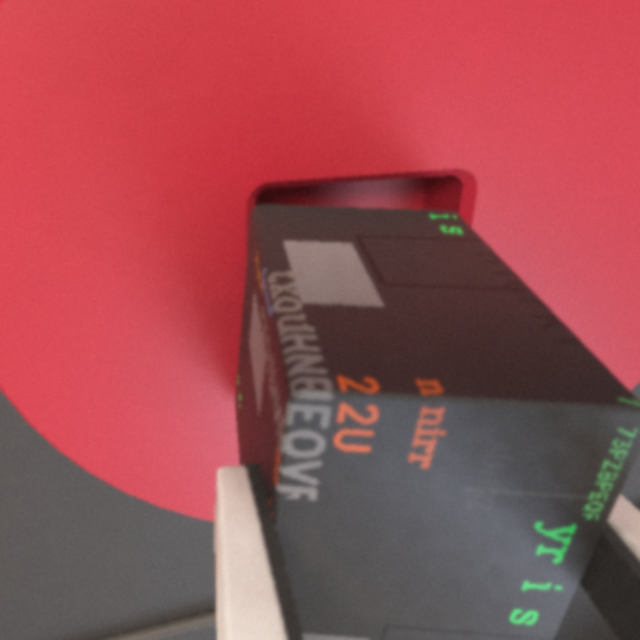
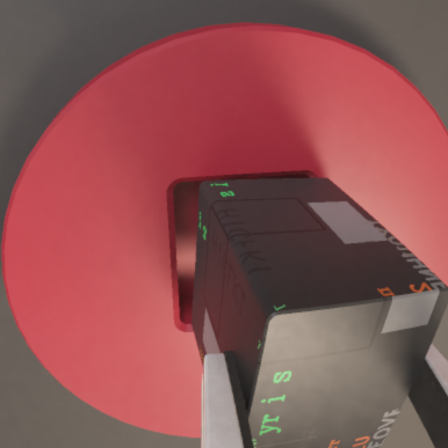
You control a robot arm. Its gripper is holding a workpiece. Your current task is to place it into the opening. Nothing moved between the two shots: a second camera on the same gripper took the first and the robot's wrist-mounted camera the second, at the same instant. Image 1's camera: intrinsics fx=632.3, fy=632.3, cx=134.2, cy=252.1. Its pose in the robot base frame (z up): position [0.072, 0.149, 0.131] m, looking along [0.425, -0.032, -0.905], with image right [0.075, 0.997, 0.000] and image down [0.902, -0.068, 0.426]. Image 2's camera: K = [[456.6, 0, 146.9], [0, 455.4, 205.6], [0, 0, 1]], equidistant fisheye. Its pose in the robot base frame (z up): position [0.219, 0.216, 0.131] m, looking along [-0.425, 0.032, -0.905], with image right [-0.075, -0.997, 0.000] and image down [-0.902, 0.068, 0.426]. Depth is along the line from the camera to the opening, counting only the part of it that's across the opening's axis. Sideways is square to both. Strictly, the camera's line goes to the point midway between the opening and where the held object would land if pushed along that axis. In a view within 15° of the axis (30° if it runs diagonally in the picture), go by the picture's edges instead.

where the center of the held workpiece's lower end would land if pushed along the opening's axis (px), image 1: x=332, y=311
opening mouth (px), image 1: x=353, y=300
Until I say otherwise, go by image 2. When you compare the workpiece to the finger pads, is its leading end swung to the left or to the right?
left
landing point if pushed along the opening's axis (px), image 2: x=257, y=251
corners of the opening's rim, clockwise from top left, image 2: x=172, y=184, x=314, y=176, x=299, y=317, x=180, y=328
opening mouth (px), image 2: x=243, y=258
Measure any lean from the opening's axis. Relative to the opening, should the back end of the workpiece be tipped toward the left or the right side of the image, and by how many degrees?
Toward the left side, 5 degrees
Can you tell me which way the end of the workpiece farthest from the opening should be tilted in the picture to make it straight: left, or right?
Left
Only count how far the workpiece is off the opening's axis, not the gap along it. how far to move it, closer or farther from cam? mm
farther, 1 mm
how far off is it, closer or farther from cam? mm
closer, 1 mm
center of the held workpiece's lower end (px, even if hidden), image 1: x=336, y=318
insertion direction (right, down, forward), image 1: [0.00, -0.43, 0.90]
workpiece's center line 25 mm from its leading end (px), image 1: x=364, y=392
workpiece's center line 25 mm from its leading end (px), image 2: x=287, y=305
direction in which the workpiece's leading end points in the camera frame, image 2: [-0.09, -0.41, 0.91]
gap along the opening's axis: 3 mm
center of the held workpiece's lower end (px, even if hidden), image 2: x=259, y=256
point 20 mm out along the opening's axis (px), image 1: x=386, y=354
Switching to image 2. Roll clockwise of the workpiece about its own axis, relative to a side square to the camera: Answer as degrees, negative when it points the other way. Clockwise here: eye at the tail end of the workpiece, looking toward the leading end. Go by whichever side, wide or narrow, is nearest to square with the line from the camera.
32
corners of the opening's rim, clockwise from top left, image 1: x=256, y=192, x=469, y=177, x=435, y=393, x=255, y=404
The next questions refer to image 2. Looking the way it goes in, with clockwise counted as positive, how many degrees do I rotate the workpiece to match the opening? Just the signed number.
-4
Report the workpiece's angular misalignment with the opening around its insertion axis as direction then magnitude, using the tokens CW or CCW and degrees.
CW 4
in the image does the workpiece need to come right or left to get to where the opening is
left
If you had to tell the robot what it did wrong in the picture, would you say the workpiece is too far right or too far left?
I'd say it's too far right.
